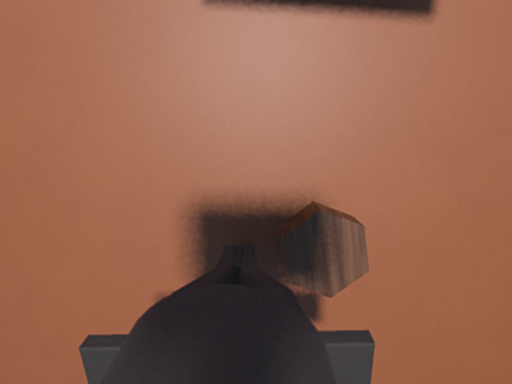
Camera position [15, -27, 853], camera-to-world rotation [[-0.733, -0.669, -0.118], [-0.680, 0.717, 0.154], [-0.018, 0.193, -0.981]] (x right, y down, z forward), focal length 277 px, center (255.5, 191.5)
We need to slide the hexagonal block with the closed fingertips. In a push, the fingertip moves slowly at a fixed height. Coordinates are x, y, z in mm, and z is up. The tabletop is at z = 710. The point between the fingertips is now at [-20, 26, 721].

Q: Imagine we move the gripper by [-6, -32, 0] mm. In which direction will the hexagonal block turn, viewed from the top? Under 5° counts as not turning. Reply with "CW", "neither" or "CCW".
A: CW

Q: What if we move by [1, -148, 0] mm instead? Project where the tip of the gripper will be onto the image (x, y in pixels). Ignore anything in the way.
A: [470, 28]

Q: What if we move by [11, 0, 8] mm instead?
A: [222, 255]
